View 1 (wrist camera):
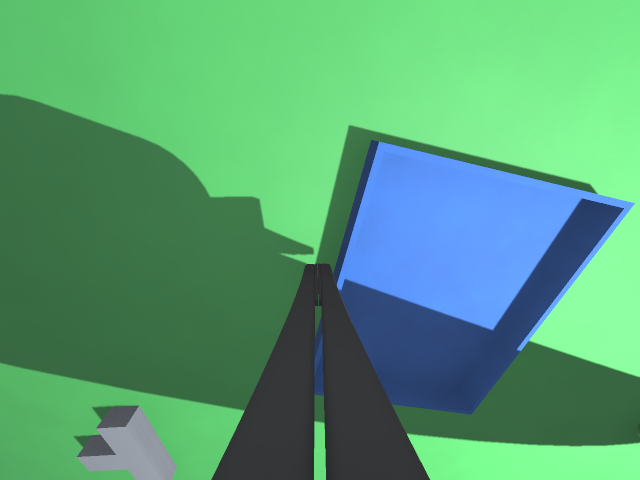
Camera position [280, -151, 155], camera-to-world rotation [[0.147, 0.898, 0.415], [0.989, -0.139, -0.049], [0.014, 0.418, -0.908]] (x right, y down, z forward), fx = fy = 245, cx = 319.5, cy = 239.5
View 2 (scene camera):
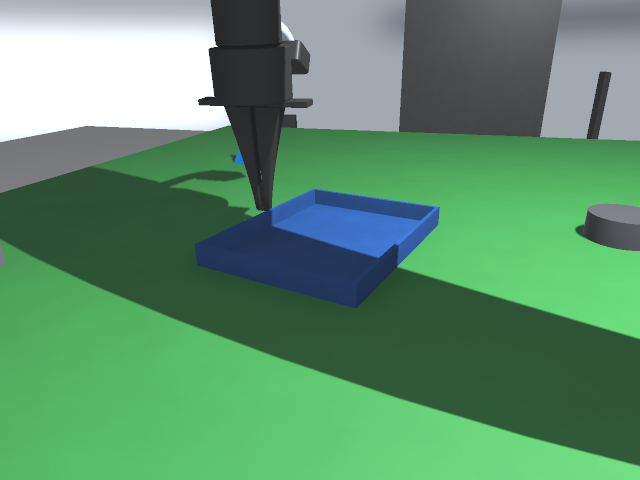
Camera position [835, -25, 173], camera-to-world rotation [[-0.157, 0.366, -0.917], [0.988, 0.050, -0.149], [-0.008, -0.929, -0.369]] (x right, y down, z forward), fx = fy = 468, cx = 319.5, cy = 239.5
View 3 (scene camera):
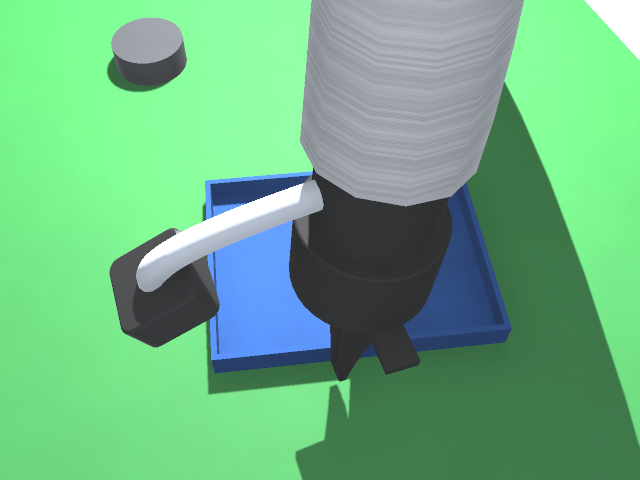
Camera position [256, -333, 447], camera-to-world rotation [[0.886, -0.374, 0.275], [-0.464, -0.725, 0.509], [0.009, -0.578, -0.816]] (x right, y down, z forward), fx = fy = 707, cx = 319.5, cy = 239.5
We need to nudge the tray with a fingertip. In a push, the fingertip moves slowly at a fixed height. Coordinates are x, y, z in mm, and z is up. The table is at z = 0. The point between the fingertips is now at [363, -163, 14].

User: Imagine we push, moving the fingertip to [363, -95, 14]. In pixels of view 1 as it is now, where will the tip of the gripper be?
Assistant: [419, 252]

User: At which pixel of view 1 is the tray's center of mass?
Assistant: [429, 302]

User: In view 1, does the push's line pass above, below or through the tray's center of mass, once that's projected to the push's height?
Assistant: Above it

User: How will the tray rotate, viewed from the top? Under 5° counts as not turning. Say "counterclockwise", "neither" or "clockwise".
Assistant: clockwise
